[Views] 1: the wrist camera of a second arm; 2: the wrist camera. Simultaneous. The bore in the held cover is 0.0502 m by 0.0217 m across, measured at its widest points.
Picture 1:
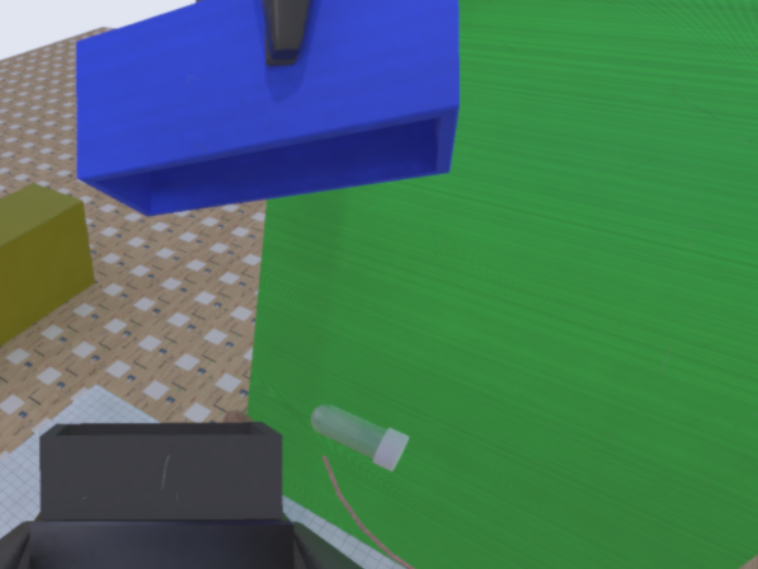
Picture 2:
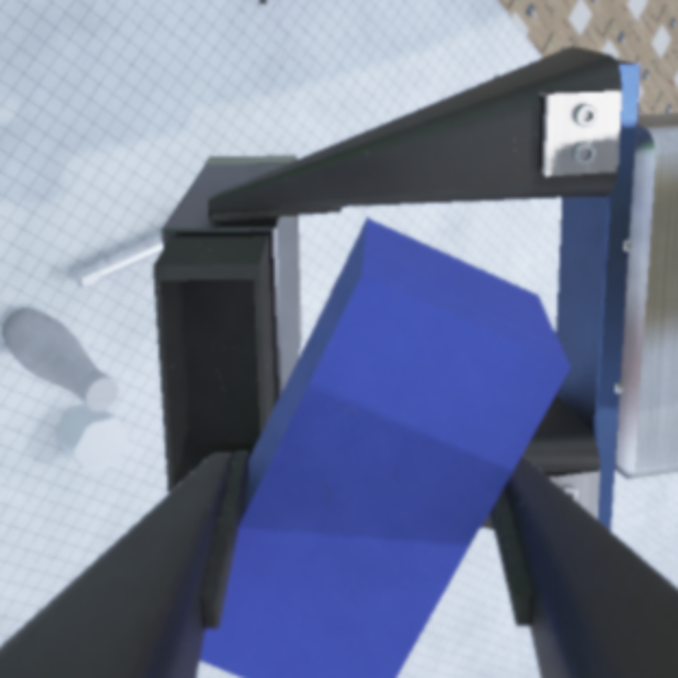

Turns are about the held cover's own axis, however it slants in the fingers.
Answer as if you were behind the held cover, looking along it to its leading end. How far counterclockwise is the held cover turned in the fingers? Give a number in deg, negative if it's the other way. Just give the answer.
-26
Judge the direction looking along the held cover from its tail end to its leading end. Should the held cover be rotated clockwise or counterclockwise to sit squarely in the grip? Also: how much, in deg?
26° counterclockwise
